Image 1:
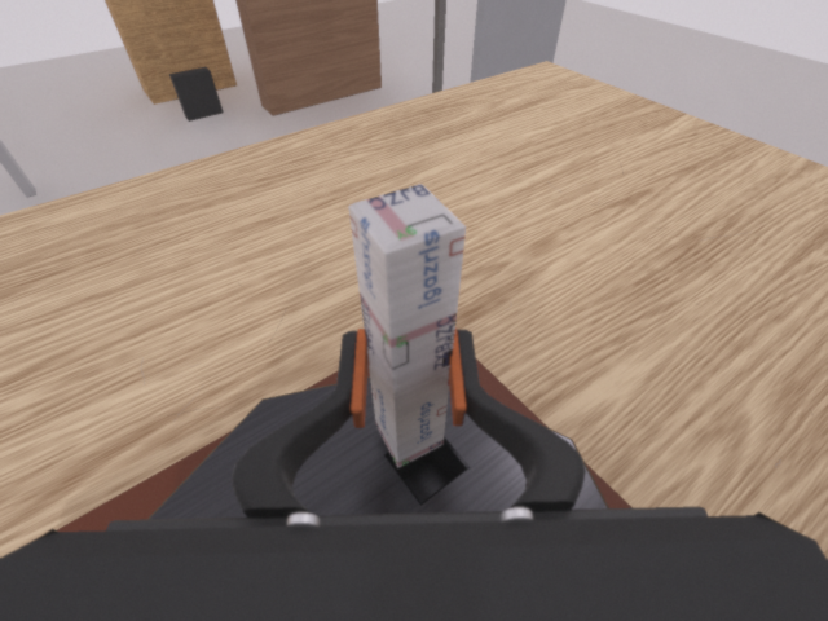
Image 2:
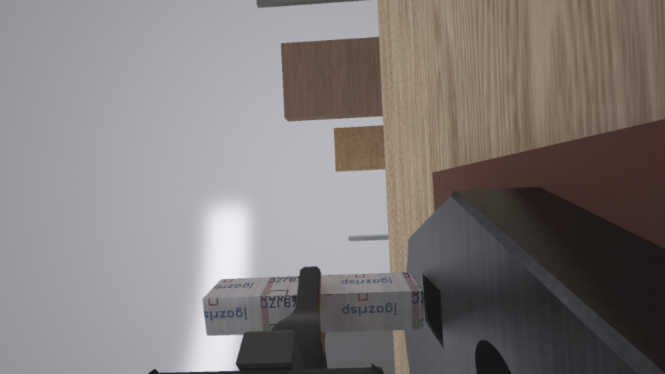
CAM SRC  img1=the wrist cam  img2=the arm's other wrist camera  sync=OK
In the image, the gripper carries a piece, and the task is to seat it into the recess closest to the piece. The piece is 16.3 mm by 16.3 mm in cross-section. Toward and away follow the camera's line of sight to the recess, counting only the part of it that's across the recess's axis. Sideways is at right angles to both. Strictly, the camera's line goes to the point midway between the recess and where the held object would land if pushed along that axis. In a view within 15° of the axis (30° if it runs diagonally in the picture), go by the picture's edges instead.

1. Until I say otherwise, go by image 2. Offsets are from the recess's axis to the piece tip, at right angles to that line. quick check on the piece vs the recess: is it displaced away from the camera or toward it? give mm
away from the camera, 8.6 mm
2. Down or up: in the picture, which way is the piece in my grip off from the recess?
up
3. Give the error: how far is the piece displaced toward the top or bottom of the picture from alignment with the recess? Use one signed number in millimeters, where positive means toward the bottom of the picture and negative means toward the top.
-3.3 mm
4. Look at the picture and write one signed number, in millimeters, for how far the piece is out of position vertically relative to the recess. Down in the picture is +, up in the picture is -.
-3.3 mm
